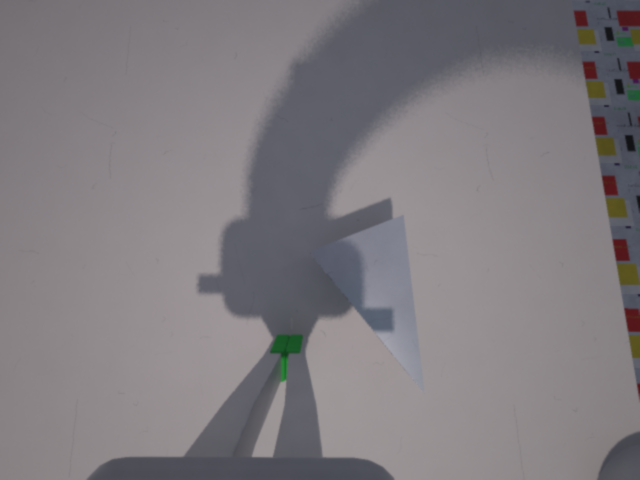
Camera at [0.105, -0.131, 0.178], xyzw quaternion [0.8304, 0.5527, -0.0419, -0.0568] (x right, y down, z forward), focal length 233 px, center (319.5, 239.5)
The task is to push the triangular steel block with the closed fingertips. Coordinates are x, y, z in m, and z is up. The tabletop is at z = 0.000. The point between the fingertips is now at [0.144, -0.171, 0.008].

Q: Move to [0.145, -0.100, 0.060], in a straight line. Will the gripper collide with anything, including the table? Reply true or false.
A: false

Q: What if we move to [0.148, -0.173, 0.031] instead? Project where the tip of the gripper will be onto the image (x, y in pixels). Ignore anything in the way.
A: [283, 368]
